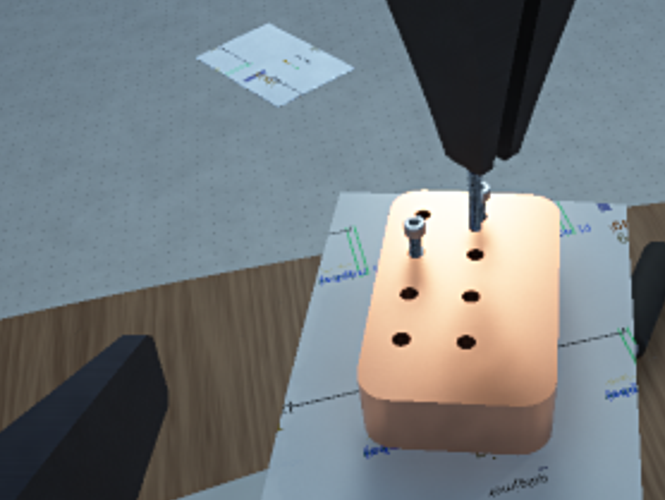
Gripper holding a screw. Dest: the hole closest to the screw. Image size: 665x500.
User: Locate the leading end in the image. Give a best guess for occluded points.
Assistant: (475, 228)

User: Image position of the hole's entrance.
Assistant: (475, 254)

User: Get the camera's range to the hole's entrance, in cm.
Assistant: 20.1 cm

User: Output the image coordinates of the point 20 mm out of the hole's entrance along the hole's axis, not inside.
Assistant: (475, 179)

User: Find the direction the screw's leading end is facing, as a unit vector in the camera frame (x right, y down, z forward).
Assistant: [-0.03, 0.62, 0.78]

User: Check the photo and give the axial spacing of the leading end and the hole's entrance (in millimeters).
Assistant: 7.7 mm

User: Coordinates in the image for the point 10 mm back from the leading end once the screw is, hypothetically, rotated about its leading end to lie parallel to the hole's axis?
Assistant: (475, 189)

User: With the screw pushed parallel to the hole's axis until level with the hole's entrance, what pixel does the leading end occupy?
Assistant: (475, 255)
